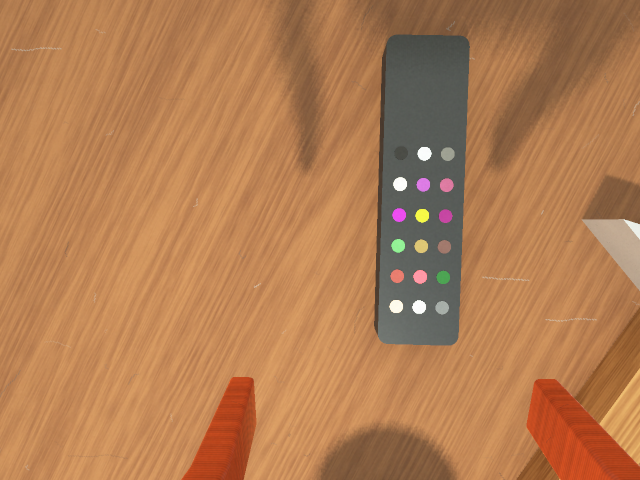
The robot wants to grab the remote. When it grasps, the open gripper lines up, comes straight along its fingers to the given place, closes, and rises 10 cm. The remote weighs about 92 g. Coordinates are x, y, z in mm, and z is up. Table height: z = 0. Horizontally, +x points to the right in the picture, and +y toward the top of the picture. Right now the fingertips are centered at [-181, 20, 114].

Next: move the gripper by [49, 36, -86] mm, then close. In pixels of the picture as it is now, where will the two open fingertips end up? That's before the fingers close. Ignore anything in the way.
[384, 255] and [544, 255]

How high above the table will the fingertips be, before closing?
28 mm

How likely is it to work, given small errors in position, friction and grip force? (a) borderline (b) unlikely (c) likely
b

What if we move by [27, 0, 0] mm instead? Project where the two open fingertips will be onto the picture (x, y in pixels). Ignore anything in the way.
[349, 403] and [626, 405]

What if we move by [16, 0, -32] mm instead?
[313, 364] and [530, 365]
